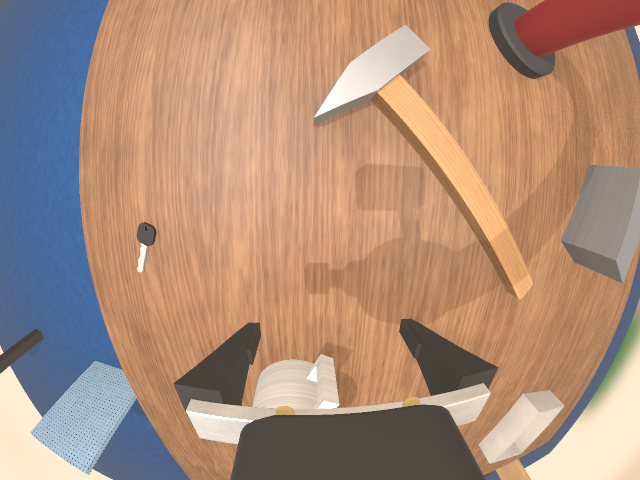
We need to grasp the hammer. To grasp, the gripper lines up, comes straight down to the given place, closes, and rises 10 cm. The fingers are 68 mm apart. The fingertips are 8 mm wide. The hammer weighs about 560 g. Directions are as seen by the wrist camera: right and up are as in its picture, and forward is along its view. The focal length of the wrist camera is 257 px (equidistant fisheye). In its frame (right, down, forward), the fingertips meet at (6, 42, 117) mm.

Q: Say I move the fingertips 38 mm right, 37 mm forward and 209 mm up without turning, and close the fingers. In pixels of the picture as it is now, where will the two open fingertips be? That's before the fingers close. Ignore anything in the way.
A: (332, 27) and (414, 37)

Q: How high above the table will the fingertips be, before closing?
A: 9 mm

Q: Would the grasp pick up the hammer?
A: No.
